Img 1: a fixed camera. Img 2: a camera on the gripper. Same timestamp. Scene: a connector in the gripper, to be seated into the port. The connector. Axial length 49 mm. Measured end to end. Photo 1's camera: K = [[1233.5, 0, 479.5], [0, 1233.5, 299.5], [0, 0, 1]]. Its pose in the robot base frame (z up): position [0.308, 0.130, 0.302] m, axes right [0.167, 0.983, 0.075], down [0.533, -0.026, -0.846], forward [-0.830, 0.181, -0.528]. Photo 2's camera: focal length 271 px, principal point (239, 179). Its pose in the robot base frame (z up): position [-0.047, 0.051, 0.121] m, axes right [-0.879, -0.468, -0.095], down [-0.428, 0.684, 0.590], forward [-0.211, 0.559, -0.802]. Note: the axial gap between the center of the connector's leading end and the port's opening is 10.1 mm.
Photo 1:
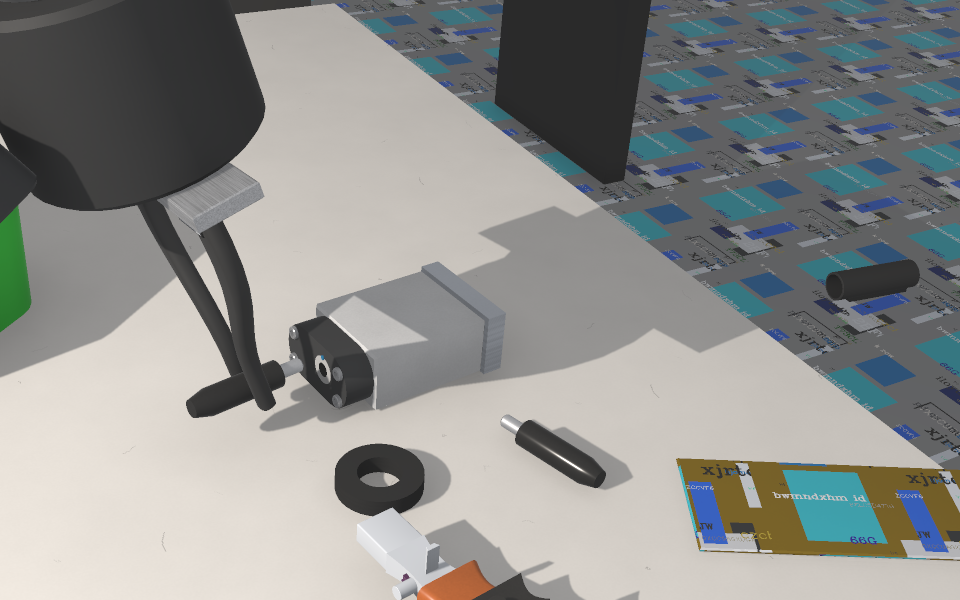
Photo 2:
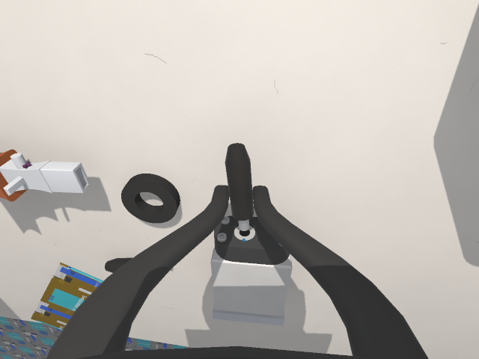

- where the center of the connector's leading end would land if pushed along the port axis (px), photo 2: (244, 241)
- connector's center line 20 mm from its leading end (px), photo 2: (241, 199)
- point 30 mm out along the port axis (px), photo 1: (255, 393)
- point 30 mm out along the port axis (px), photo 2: (245, 191)
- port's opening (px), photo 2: (244, 232)
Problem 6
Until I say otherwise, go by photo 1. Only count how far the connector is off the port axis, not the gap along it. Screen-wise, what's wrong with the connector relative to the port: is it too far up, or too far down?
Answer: It's too far up on the screen.
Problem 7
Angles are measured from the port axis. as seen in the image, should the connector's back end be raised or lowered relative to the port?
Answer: it should be raised.
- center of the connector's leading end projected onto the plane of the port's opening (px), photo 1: (322, 356)
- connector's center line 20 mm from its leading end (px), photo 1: (257, 381)
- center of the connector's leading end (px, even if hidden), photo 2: (244, 228)
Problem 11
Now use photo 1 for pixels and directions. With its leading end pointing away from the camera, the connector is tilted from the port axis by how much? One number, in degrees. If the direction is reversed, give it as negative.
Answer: 4
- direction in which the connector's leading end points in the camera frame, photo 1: [0.74, -0.31, 0.60]
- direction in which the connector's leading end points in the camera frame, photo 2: [0.08, 0.81, 0.59]
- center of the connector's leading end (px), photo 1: (300, 363)
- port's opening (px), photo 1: (322, 369)
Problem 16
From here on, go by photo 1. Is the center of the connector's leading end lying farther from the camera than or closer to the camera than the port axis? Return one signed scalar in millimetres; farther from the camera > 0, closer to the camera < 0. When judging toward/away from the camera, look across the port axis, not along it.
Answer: -3.9
